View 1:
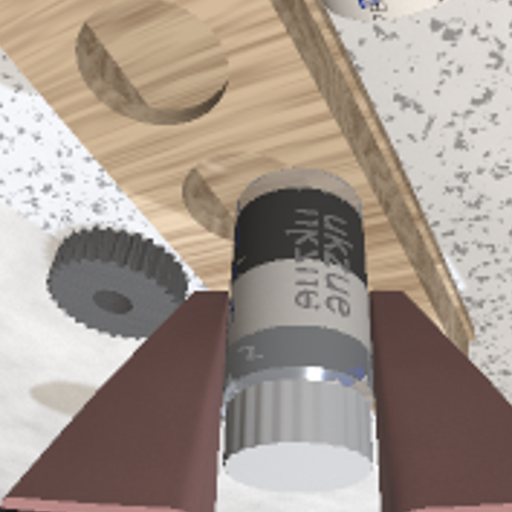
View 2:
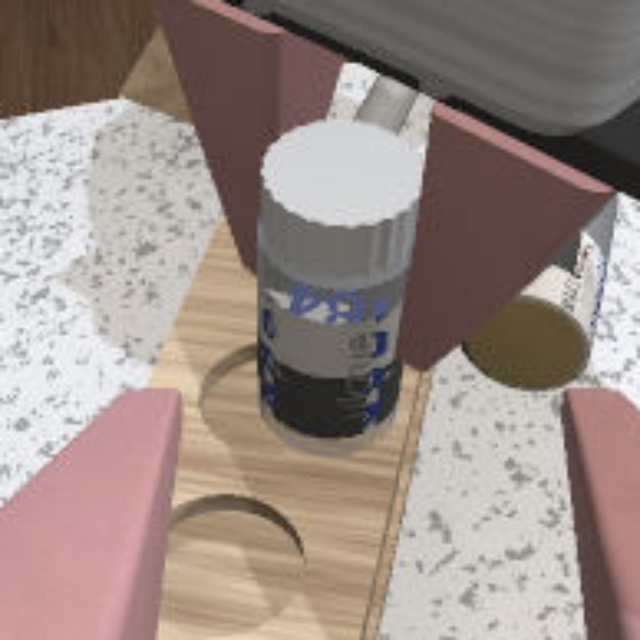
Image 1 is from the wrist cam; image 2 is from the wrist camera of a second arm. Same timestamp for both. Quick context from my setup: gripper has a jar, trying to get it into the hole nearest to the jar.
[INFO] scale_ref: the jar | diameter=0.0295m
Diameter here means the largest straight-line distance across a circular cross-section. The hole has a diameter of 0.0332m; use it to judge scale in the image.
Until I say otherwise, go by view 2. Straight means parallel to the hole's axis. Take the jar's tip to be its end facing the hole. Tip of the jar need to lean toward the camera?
Yes
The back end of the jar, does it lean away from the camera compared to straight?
No
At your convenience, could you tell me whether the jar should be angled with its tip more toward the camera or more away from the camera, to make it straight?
Toward
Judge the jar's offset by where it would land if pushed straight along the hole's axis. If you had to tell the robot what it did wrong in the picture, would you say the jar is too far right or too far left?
I'd say it's too far right.
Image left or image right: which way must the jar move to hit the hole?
Image left
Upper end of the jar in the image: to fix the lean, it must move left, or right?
left
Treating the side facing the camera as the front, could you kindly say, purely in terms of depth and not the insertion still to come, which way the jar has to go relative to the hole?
Toward the back
